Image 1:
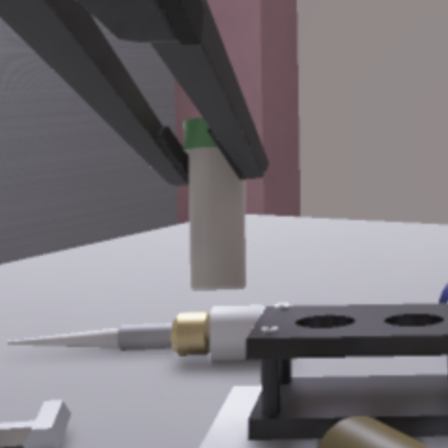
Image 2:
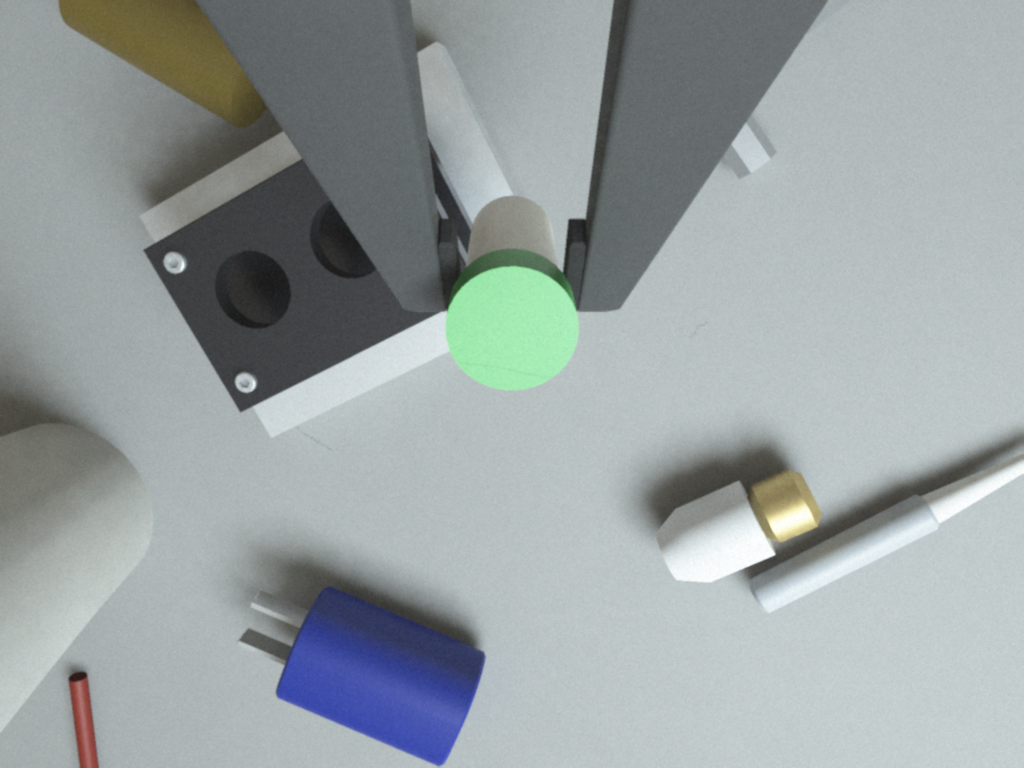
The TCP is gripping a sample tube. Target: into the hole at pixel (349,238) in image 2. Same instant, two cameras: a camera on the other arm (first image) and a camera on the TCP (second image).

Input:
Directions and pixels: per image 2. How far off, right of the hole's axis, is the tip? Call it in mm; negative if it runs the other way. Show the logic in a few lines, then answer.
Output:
Tip at (511, 234), hole at (349, 238)
Gap along the axis ≈ 6.3 mm
Pushed straight in, it lands at (515, 231)
Its miss has a component of 166.9 px right
Scale that way ≈ 4.89 px/mm
Offset = 166.9 / 4.89 = 34.1 mm
=> 34.1
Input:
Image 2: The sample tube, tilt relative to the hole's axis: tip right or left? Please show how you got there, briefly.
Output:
Tip at (511, 234)
30 mm back along its center line: (511, 287)
If it were straight, that would be at (489, 254)
The difference has a component of 21.9 px right
At about 6.26 px/mm, that's 21.9 / 6.26 = 3.5 mm
Its rear end leans asin(3.5 / 30) = 7° that way, so its tip points left
=> left
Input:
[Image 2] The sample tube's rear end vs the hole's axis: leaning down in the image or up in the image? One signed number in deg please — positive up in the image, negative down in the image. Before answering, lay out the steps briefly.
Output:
Tip at (511, 234)
30 mm back along its center line: (511, 287)
If it were straight, that would be at (489, 254)
The difference has a component of 33.2 px down in the image
At about 6.31 px/mm, that's 33.2 / 6.31 = 5.3 mm
Its rear end leans asin(5.3 / 30) = 10° that way, so its tip points up in the image
=> -10
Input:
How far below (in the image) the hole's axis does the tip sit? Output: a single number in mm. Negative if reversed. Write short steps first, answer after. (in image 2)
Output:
Tip at (511, 234), hole at (349, 238)
Gap along the axis ≈ 6.3 mm
Pushed straight in, it lands at (515, 231)
Its miss has a component of 8.5 px up in the image
Scale that way ≈ 5.03 px/mm
Offset = 8.5 / 5.03 = 1.7 mm
=> -1.7
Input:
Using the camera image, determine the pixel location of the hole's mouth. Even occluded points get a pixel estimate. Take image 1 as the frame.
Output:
(325, 321)
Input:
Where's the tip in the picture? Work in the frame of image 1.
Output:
(218, 290)
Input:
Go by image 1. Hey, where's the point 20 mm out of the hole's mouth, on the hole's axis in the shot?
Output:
(324, 248)
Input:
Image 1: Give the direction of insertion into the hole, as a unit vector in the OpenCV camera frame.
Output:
[0.01, 1.00, 0.08]
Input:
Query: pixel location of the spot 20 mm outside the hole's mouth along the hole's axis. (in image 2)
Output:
(315, 249)
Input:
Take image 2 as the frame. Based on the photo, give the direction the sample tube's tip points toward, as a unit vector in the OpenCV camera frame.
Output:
[0.00, -0.44, 0.90]
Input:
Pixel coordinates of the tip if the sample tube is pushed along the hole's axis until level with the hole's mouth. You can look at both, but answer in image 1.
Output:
(219, 312)
